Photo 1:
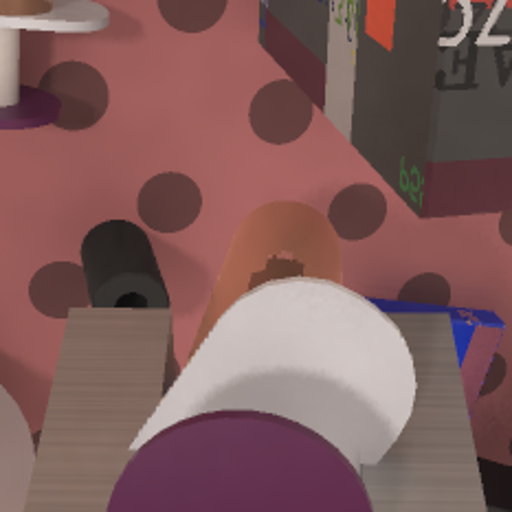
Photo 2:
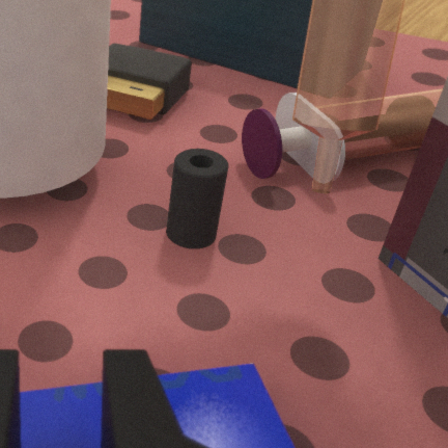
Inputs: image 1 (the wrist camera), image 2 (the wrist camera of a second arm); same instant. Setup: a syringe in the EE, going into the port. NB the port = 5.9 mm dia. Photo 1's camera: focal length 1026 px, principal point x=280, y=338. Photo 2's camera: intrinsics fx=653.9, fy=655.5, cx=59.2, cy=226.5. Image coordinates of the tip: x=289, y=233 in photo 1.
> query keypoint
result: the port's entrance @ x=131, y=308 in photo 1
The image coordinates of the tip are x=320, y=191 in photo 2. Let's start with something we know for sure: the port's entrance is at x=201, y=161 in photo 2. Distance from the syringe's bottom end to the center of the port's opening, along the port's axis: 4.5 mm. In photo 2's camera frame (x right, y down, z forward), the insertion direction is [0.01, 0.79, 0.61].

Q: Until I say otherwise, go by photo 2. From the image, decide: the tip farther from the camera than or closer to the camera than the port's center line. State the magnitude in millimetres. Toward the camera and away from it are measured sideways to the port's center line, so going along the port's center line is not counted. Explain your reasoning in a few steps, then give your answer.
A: Photo 2: tip at x=320, y=191, port at x=201, y=161
Photo 1: tip at x=289, y=233, port at x=131, y=308
Let g be the gap along the axis, d the offset away from photo 2's camera, and s the offset to the right in photo 2
s ≈ 27.0 mm
In photo 2 it looks -3.2 mm out along the axis: 0.85 g + 0.52 d - 0.05 s = -3.2
In photo 1 it looks -5.1 mm out along the axis: 0.49 g - 0.68 d - 0.54 s = -5.1
Solving: g = 4.4 mm, d = -10.8 mm
=> closer, 10.8 mm
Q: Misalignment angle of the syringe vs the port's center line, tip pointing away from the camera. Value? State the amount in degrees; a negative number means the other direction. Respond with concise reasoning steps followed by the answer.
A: If it were straight, the syringe would be seen about 58° from end-on
It's seen about 78° from end-on
Its tail end leans 78 - 58 = 20° farther from the camera, so its tip points closer to the camera
=> -20
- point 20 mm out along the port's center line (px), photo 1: x=149, y=369
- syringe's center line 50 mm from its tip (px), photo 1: x=273, y=331
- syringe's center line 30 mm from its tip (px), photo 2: x=348, y=46
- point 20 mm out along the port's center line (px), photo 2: x=212, y=85
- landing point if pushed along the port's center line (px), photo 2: x=316, y=208
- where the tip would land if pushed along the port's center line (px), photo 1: x=282, y=222
